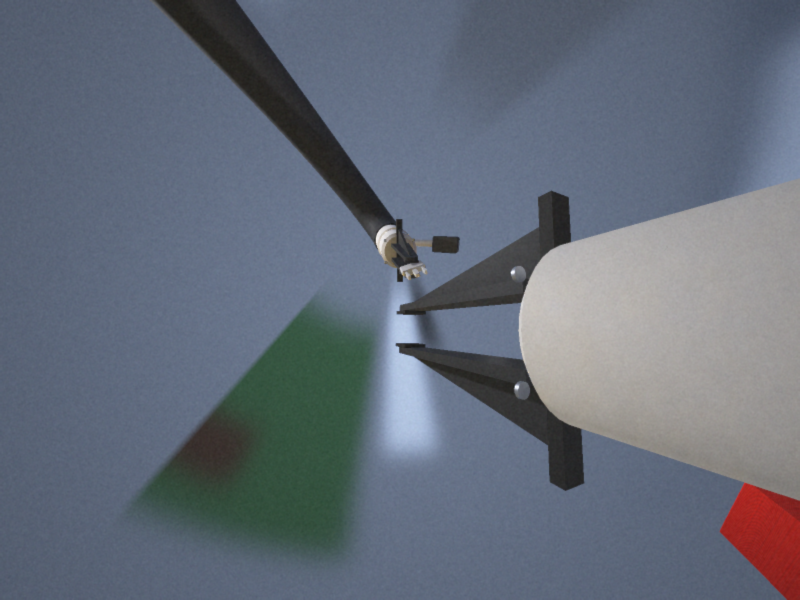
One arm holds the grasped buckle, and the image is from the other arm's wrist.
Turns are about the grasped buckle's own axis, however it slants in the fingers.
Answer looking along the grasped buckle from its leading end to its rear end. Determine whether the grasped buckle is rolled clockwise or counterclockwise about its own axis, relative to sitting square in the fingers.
Counterclockwise
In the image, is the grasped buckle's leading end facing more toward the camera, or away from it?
Toward
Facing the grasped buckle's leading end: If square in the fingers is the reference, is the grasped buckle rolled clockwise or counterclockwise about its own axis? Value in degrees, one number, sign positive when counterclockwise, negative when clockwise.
16.6
